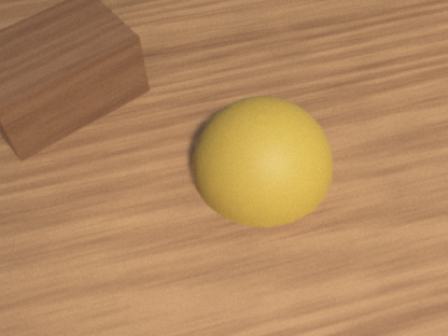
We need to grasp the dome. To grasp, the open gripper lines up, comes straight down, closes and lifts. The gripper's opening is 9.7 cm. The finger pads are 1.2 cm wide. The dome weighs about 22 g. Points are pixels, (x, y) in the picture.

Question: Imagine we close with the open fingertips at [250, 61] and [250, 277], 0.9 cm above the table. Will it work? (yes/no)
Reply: yes
